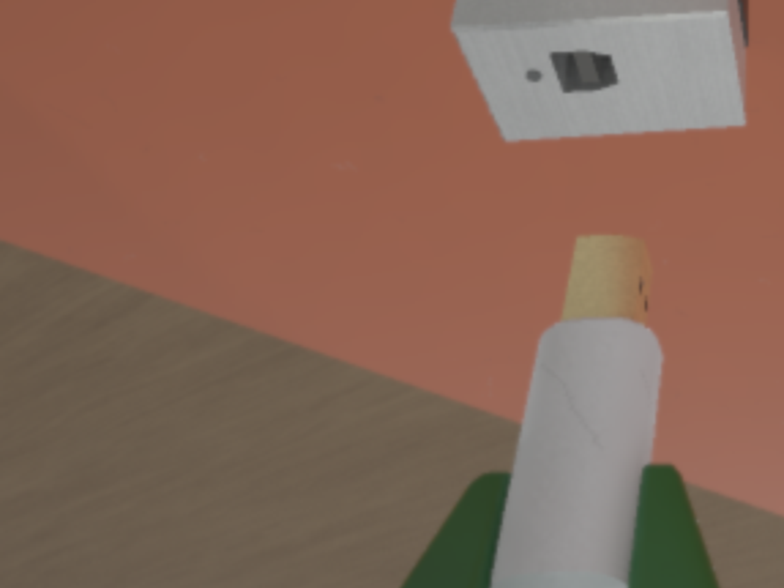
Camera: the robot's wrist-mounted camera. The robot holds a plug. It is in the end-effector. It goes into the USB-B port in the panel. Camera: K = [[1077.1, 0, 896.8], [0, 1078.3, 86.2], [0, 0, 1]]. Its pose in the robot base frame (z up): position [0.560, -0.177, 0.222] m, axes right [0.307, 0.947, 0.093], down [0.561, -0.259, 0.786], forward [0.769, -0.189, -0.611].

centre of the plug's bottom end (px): (616, 254)
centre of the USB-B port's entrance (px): (585, 71)
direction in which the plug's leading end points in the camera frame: [-0.06, -0.70, 0.71]
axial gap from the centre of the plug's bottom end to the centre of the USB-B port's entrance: 27 mm
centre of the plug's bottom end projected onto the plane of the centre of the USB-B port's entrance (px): (630, 69)
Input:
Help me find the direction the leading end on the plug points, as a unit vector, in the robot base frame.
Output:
[0.14, -0.01, -0.99]
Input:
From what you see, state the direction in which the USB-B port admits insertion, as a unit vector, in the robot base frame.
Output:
[0.00, 0.00, -1.00]
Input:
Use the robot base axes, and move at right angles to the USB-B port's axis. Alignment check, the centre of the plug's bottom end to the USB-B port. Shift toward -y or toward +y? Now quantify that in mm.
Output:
-y, 5 mm
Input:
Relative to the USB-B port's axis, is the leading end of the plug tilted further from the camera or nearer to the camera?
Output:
further
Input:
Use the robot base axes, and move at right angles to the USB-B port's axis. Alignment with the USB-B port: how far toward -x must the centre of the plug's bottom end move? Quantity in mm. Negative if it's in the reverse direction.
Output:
2
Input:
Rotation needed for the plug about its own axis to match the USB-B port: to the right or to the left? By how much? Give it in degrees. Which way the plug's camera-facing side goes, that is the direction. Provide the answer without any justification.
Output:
0°
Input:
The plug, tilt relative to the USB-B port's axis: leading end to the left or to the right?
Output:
right
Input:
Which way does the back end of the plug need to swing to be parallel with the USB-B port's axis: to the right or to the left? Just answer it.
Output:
right
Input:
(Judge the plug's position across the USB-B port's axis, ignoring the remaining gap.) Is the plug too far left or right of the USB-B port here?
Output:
right
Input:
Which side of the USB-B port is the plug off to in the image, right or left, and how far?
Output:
Right, 6 mm
